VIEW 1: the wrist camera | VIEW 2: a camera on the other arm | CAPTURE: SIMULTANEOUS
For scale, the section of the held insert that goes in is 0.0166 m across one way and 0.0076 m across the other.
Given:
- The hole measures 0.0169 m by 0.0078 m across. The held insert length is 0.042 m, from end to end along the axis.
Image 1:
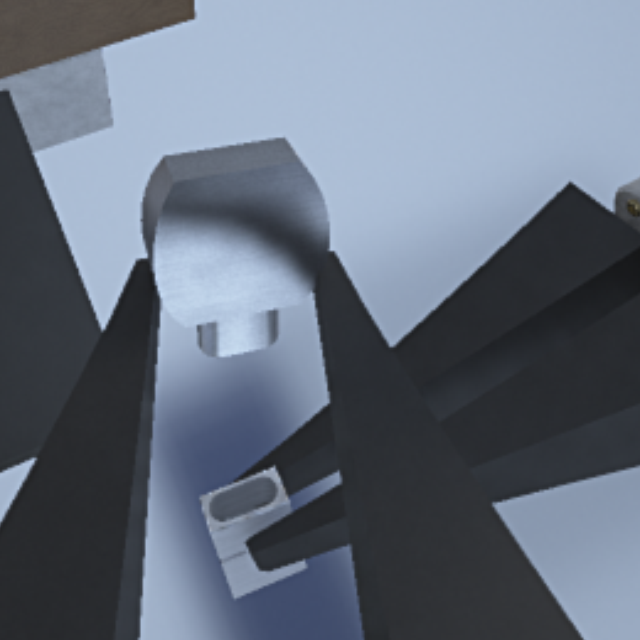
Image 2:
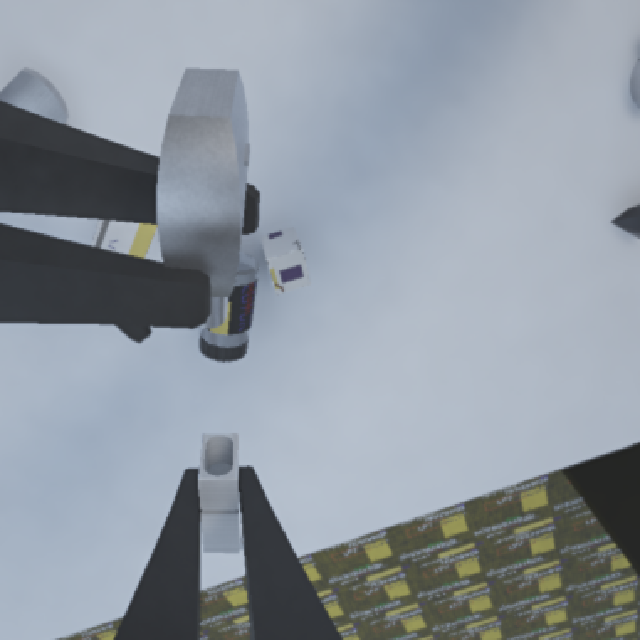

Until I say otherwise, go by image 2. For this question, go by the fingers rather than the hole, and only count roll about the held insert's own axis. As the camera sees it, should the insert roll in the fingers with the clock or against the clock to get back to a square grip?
with the clock
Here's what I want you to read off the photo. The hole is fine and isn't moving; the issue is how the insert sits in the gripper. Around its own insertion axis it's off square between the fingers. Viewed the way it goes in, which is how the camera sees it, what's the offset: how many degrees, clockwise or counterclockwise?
14 degrees counterclockwise
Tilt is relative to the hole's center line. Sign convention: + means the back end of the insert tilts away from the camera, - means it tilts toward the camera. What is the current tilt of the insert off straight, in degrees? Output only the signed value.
-10
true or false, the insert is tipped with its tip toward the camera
false
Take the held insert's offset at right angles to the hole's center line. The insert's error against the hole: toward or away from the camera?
Toward
